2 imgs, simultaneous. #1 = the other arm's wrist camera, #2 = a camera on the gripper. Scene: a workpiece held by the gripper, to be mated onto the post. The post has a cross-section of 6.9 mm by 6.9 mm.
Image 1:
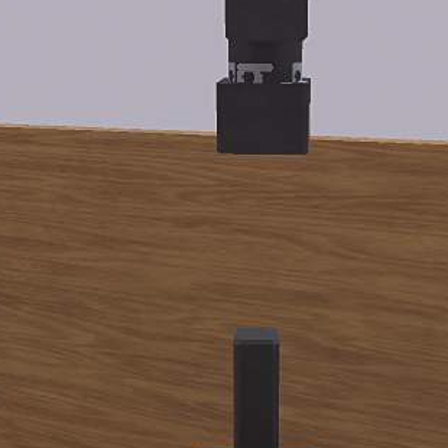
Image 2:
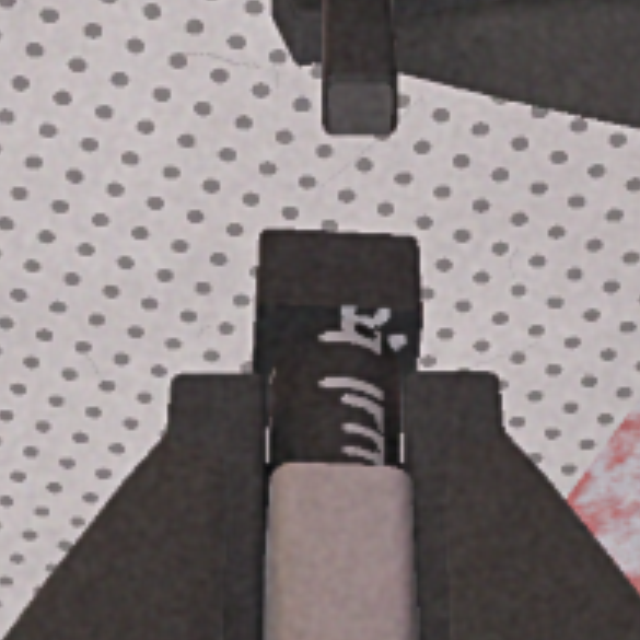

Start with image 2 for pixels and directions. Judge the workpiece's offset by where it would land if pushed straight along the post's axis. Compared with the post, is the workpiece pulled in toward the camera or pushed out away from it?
Pulled in

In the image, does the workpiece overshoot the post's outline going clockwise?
Yes.

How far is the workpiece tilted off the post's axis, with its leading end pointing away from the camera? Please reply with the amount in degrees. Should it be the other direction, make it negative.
0

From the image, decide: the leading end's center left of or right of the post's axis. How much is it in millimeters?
left, 2 mm

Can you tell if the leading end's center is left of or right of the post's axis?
left

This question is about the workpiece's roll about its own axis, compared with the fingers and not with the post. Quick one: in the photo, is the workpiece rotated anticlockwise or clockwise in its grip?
It's rotated clockwise in its grip.

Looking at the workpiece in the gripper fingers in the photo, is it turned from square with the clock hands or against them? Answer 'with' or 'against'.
with

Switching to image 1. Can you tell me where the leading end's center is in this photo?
(264, 148)

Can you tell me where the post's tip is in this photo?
(256, 333)

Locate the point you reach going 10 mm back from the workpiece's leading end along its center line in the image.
(265, 75)

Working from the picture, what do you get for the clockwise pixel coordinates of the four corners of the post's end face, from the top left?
(237, 327), (274, 327), (275, 339), (236, 339)

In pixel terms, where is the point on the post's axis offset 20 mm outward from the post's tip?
(256, 199)

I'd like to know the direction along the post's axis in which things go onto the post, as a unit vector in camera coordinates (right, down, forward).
[0.00, 0.95, 0.32]

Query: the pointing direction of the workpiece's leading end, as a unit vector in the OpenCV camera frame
[0.00, 0.95, 0.33]

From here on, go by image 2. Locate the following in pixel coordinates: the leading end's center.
(334, 290)

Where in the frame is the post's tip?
(360, 109)

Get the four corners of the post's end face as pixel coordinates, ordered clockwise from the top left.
(328, 84), (391, 83), (391, 134), (329, 135)

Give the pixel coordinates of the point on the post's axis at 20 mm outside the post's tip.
(363, 249)

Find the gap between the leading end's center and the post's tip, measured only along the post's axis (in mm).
27 mm

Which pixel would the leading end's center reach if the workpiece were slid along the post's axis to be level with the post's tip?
(333, 98)

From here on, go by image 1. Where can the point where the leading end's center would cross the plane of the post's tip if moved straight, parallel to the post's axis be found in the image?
(264, 327)

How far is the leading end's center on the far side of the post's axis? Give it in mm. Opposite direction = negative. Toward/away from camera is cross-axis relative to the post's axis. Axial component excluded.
2

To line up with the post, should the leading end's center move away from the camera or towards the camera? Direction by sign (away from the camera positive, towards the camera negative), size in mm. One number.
-2
